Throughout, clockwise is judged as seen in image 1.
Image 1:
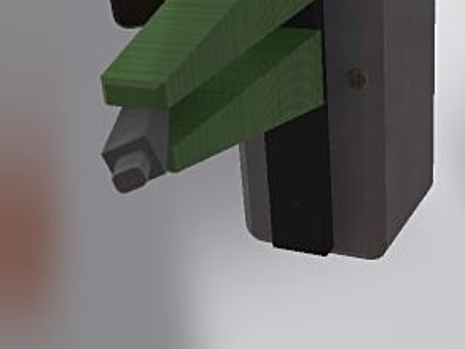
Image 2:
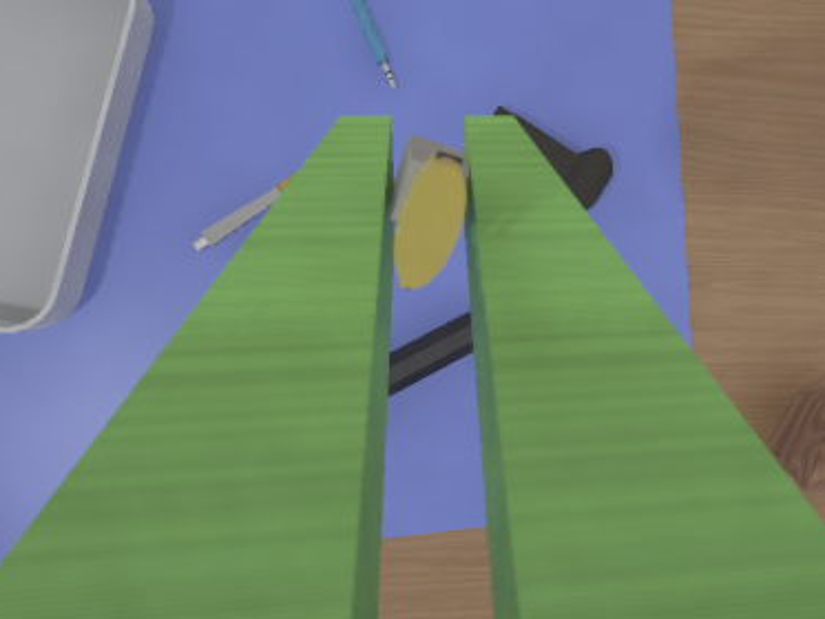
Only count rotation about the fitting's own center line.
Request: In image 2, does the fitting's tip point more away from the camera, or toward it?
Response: away
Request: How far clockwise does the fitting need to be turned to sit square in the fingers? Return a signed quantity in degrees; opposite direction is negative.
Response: 19
